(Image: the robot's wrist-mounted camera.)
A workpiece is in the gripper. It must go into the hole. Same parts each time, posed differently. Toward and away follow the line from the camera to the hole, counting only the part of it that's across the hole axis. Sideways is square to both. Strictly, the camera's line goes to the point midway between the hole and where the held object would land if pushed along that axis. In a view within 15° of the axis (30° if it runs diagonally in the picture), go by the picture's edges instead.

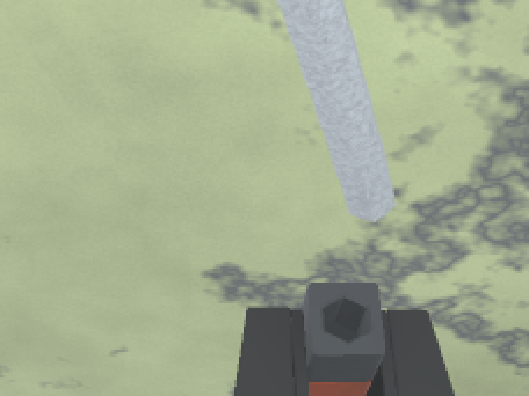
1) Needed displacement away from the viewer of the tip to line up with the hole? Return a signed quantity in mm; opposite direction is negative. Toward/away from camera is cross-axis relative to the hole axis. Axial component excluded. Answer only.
-4
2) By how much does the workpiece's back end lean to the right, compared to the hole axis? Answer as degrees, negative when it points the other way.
-16.8
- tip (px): [371, 201]
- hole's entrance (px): [346, 318]
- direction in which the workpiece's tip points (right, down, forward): [0.30, 0.51, 0.80]

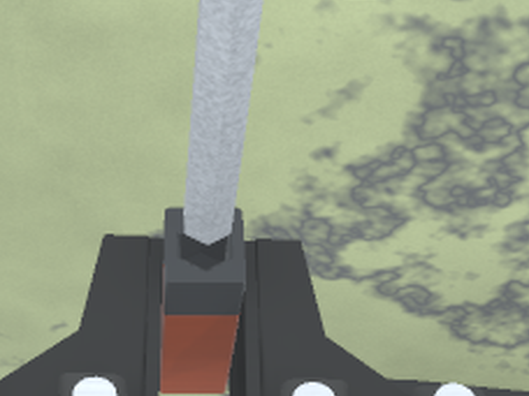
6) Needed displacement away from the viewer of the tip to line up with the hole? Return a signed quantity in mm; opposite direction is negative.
0
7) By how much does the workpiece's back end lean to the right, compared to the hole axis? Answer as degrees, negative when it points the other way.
0.0
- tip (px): [207, 224]
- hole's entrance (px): [204, 244]
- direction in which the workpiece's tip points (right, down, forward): [-0.02, 0.56, 0.83]

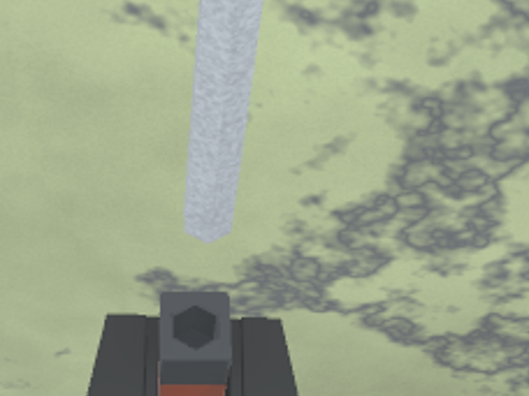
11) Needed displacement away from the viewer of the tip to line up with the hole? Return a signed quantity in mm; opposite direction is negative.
0
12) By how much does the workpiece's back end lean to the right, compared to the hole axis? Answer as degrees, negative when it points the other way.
0.0
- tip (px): [207, 222]
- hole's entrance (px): [195, 325]
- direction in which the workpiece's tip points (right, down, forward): [-0.02, 0.56, 0.83]

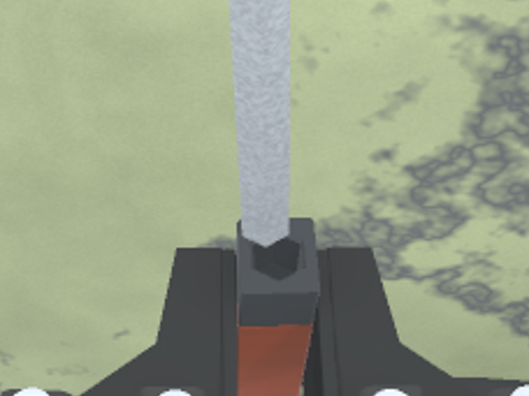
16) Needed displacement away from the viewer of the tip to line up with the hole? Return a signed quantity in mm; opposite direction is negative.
0
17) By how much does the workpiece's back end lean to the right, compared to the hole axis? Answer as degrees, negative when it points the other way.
-3.3
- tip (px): [265, 225]
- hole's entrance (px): [277, 255]
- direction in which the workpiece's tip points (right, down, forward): [0.09, 0.57, 0.82]
